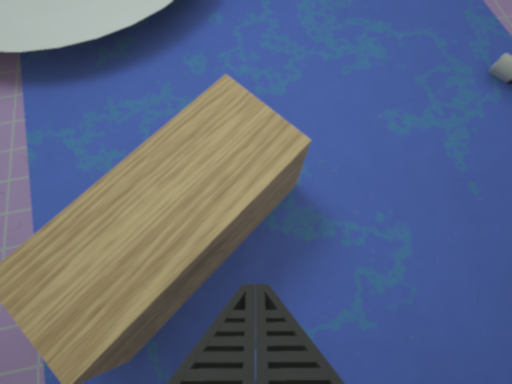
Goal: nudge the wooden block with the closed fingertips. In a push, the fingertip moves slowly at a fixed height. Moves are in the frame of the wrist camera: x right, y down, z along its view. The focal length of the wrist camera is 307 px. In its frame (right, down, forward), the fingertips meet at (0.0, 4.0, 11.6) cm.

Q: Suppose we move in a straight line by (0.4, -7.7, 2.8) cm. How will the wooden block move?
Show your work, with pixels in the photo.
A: The push goes from (255, 296) to (264, 112).
In the photo, it goes mostly up.
The center of mass is at (176, 220). Projected to the push's height, it's at (165, 208).
The push's line passes right of the center of mass.
Pushing up, right of the center of mass, turns it counterclockwise.
Answer: It slides, and turns counterclockwise by about 20° (seen from above).
